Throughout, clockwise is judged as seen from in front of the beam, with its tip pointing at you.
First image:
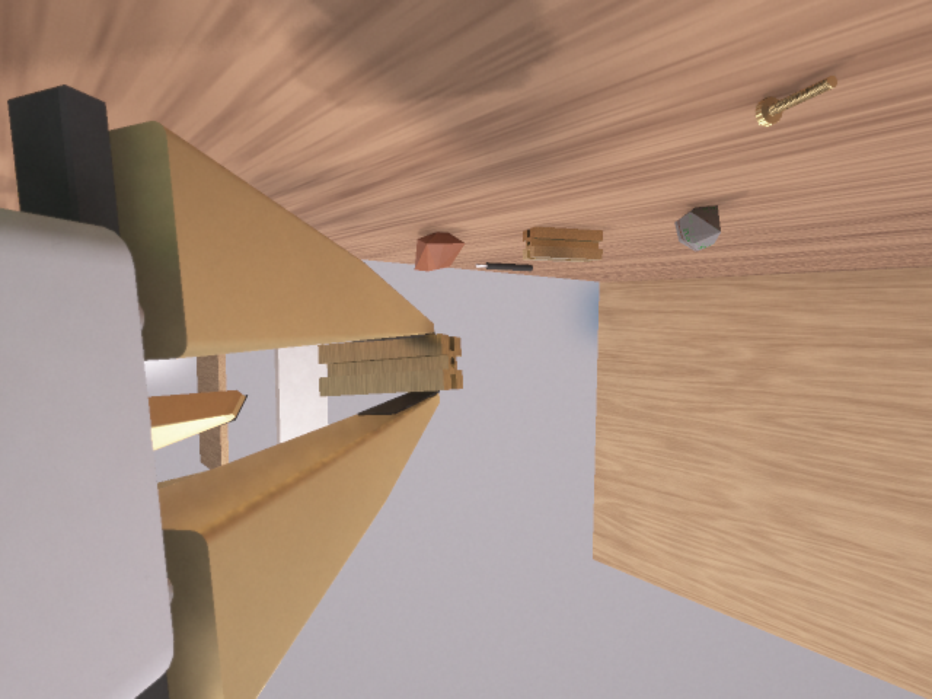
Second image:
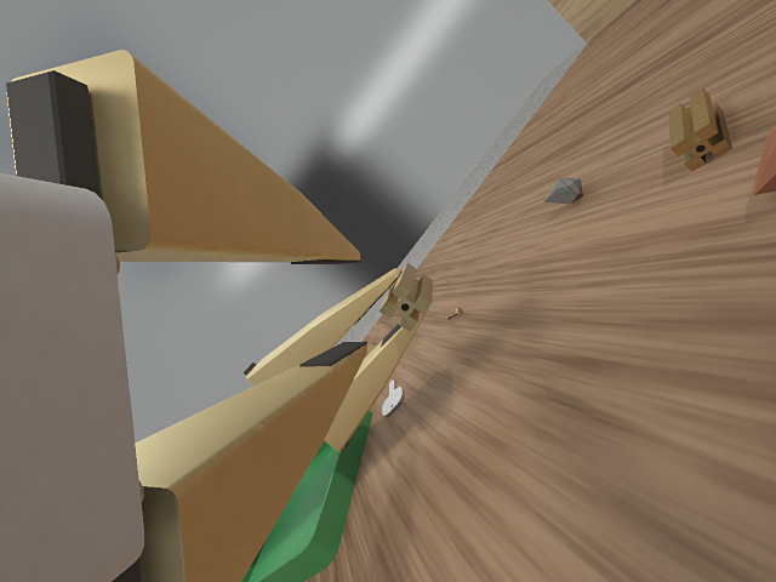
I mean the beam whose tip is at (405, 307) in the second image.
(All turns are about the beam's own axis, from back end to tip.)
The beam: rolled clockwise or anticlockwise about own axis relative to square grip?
Anticlockwise
